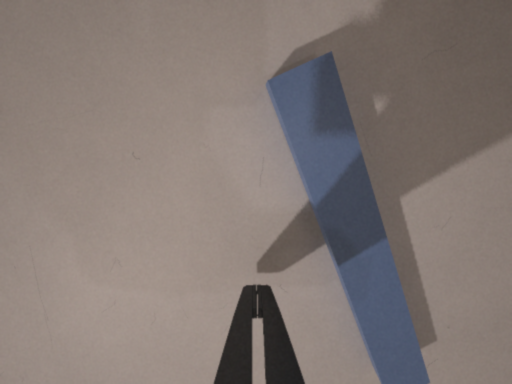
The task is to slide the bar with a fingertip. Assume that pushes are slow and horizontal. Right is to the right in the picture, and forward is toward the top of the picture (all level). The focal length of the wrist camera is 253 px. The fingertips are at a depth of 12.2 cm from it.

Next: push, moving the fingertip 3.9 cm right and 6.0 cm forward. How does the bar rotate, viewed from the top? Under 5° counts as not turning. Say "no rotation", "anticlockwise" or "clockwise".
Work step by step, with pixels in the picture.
The push goes from (256, 288) to (351, 165).
In the picture, it goes mostly up.
The center of mass is at (357, 252).
The push's line passes left of the center of mass.
Pushing up, left of the center of mass, turns it clockwise.
Answer: clockwise

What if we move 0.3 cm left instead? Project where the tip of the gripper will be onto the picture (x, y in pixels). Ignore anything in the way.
(251, 288)
